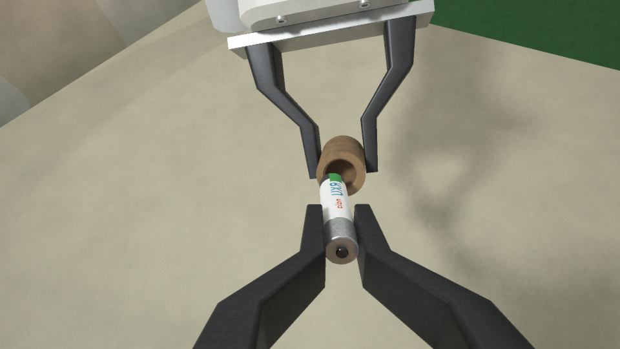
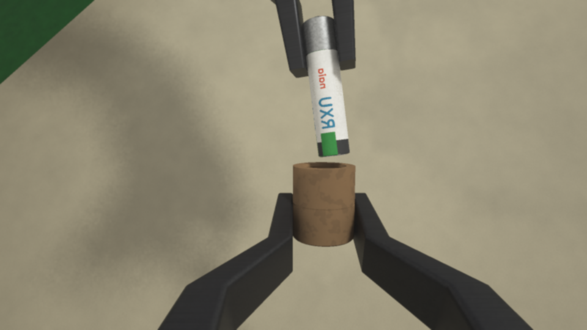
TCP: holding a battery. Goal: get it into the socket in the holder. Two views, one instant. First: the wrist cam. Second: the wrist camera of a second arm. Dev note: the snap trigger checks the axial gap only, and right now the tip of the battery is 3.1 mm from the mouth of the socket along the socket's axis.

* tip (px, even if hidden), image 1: [332, 184]
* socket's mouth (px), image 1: [340, 175]
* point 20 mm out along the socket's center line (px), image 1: [337, 196]
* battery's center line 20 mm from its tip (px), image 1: [335, 209]
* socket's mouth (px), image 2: [323, 165]
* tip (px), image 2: [334, 155]
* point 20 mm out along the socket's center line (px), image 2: [324, 103]
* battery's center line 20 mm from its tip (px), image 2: [326, 95]
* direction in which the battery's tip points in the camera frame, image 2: [0.13, 0.99, 0.05]
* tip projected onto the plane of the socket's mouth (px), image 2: [334, 164]
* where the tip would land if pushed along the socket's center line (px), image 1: [332, 181]
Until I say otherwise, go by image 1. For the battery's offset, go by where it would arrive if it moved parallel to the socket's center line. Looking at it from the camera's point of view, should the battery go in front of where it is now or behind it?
front
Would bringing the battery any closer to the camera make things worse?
No
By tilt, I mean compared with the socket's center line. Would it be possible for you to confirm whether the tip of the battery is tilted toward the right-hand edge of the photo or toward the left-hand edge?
It is tilted toward the left-hand edge.
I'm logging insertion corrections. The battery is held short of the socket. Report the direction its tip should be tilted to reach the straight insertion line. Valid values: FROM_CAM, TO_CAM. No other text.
FROM_CAM
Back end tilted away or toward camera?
away
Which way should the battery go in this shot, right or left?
It should go right.
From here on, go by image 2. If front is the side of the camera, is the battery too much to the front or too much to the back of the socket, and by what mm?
Too much to the back, 2.8 mm.
